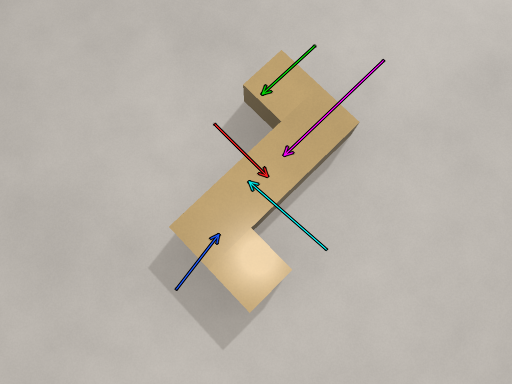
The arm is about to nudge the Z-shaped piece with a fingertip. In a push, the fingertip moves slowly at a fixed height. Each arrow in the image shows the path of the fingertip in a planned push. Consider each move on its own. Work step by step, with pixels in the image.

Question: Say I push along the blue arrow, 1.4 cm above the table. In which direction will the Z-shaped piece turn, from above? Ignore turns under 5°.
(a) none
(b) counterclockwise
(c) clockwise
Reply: Center of mass: (266, 178)
Path: (176, 289) to (218, 234)
Looking along the push, its line passes 0.1 cm left of the center of mass.
That leaves almost no lever to turn it.
Answer: a

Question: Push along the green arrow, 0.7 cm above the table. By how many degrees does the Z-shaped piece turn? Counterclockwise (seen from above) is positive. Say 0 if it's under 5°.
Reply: Center of mass: (266, 178)
Path: (314, 46) to (262, 94)
Looking along the push, its line passes 3.3 cm right of the center of mass.
Pushing on the right turns it counterclockwise.
Answer: 13
